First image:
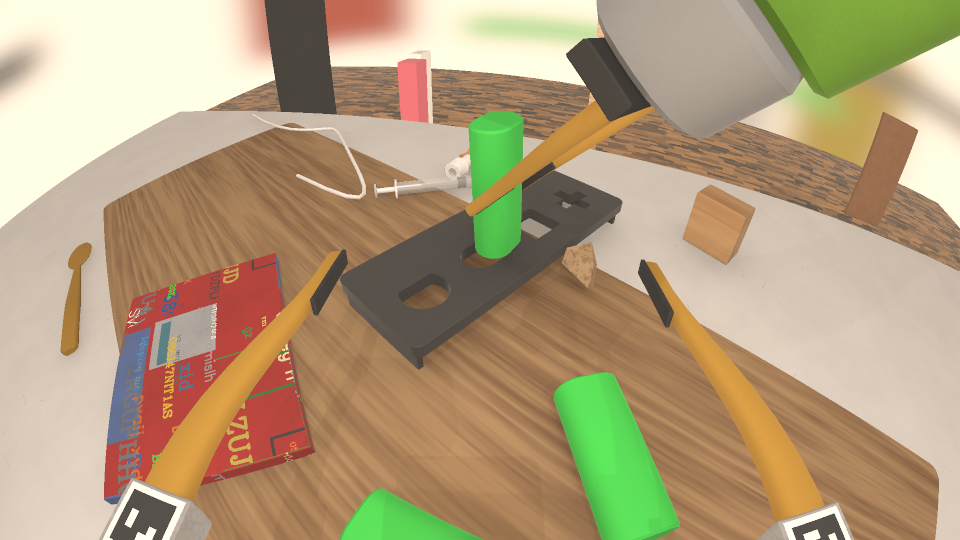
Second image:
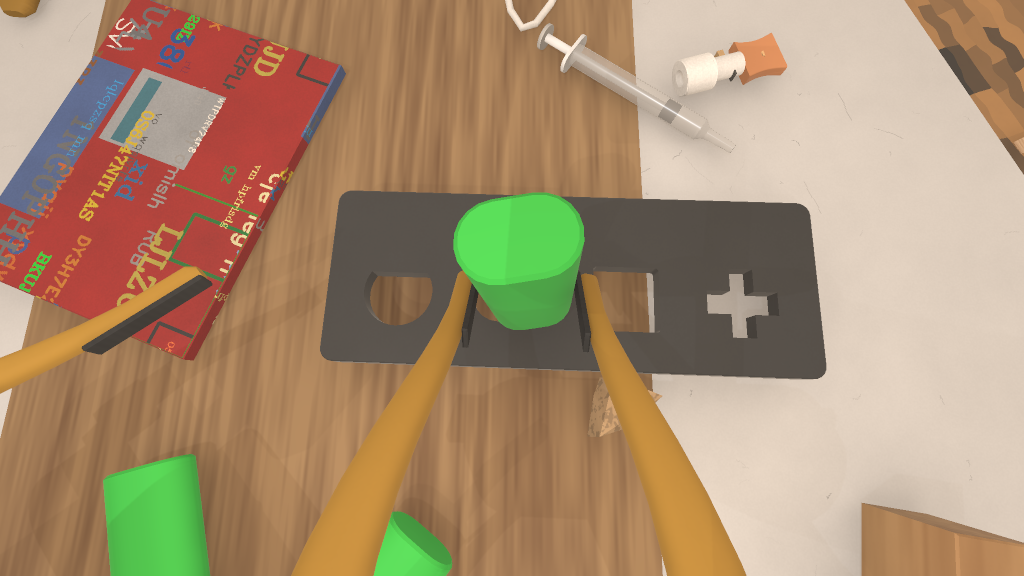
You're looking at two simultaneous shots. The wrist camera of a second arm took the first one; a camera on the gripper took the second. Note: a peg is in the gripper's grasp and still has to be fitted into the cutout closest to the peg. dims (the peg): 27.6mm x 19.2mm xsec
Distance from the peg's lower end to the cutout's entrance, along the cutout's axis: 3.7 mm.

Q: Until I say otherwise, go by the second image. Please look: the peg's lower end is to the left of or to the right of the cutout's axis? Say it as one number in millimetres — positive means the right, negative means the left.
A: 7.0
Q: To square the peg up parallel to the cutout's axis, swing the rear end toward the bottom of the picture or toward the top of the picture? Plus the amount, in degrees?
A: Down, 1°
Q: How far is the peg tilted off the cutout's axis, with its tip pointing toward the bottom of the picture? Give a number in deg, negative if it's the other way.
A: 1
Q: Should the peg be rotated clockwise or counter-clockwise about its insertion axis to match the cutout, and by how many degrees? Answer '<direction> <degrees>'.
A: clockwise 10
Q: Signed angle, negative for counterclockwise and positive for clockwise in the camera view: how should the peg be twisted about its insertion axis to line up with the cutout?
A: 10°
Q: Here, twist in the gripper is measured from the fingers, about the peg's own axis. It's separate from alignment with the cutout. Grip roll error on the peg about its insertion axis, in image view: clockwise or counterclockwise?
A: counterclockwise
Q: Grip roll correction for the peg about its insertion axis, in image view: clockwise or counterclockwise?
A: clockwise
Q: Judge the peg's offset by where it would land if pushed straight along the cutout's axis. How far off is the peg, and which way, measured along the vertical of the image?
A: 3.2 mm toward the bottom
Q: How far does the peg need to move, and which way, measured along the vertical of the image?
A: 3.2 mm toward the top
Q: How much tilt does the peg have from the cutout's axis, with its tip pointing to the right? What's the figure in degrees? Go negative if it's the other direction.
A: 4
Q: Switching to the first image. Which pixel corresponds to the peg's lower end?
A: [498, 243]
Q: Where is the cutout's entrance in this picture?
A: [484, 252]
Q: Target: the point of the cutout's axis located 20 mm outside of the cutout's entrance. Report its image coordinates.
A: [485, 220]
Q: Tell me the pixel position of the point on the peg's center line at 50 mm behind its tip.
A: [497, 157]
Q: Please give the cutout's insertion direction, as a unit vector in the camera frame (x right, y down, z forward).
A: [-0.01, 0.77, 0.64]
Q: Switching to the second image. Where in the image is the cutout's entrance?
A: [511, 295]
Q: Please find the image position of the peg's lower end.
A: [531, 301]
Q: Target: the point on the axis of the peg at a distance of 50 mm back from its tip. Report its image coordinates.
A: [523, 261]
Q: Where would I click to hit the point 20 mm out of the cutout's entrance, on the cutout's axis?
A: [510, 282]
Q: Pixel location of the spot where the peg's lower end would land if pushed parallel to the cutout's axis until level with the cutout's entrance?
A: [531, 303]
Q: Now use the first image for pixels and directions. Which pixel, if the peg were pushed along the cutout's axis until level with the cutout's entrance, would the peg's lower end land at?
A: [497, 249]
